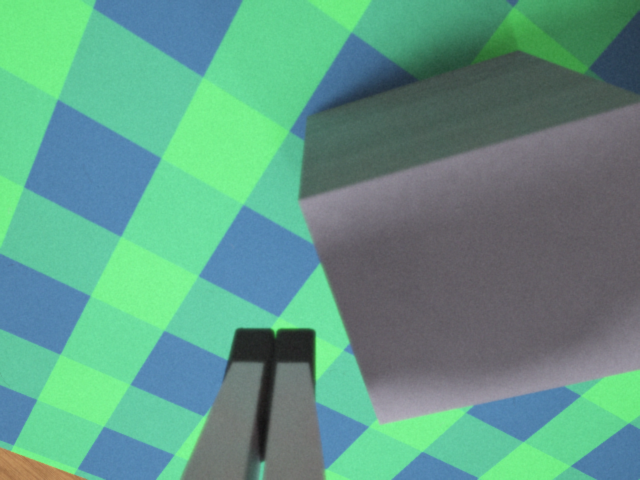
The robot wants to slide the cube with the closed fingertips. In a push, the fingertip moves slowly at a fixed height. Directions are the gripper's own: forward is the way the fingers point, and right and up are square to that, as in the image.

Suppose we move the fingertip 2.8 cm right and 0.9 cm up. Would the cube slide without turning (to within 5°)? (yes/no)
no

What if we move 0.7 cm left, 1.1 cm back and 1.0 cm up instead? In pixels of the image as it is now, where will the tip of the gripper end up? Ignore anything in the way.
(237, 347)

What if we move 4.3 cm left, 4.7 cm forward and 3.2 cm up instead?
(137, 155)

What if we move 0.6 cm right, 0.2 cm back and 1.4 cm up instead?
(301, 306)
